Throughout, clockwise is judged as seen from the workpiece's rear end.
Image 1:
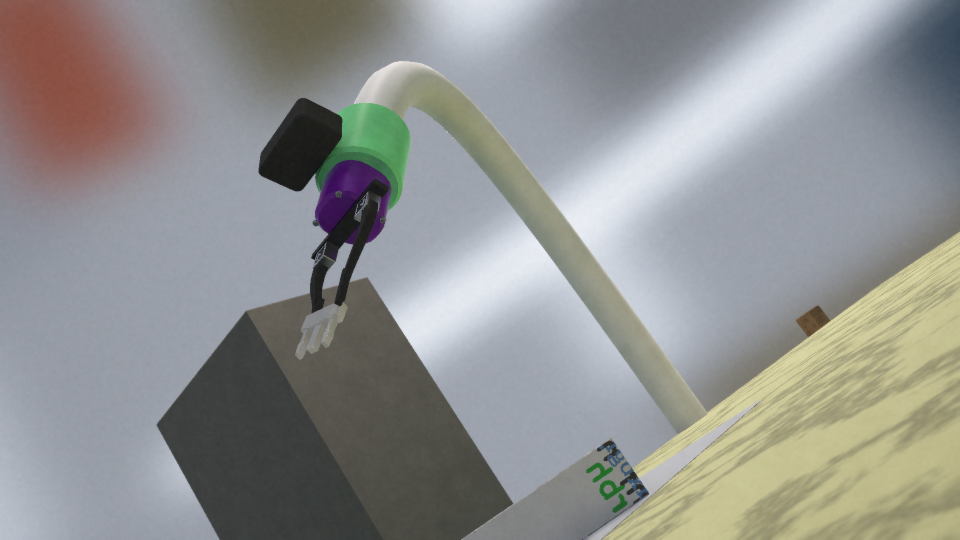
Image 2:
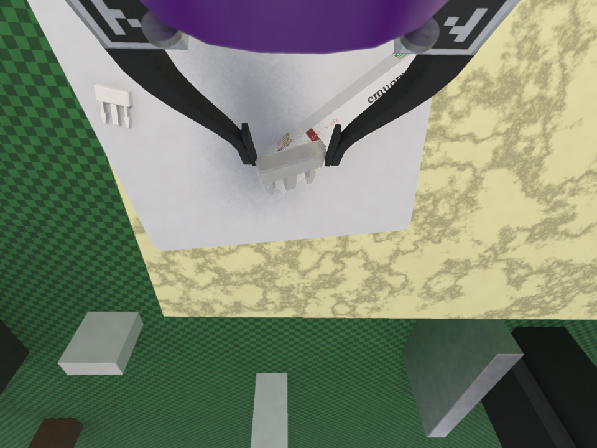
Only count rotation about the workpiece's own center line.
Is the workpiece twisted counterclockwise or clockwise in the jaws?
Counterclockwise
